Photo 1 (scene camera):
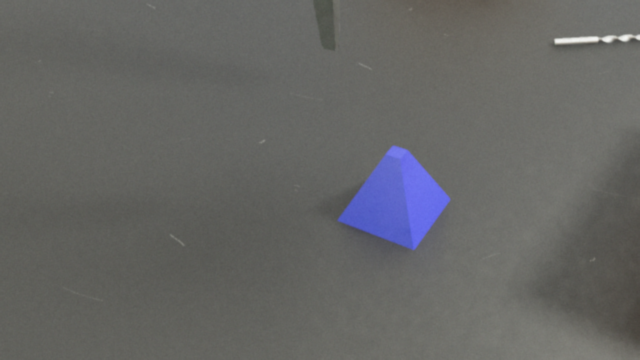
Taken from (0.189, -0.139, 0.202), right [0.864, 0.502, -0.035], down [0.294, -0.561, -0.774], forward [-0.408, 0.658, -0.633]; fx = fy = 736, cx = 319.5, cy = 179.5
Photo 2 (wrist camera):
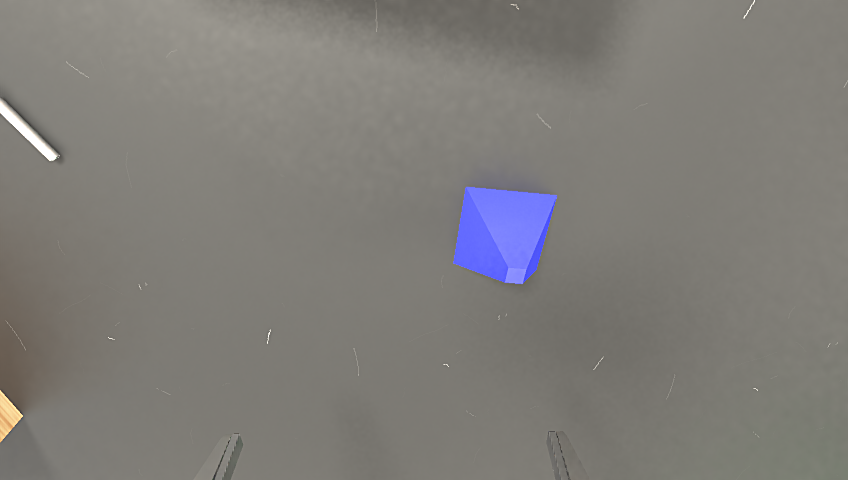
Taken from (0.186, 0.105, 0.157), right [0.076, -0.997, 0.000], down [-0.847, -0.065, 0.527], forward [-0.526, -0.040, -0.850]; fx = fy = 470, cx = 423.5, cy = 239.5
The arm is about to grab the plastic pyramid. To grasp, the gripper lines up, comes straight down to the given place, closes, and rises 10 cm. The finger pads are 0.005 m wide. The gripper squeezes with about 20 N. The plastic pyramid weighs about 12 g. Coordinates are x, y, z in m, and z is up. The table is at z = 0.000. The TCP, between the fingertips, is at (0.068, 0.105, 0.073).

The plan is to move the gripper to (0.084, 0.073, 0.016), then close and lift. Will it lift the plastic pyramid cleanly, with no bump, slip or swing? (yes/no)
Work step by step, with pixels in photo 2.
Open fingertips: (374, 278) and (607, 276)
Their height above the table: 0.016 m
Way in: clear.
The fingers overlap it by 0.005 m from their tips.
They meet a corner or a slope.
That's too steep for friction to hold.
Answer: no

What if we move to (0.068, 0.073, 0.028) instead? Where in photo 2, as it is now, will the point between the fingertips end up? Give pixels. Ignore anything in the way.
(489, 332)

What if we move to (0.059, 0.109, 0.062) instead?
(381, 422)

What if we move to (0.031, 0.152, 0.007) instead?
(291, 351)
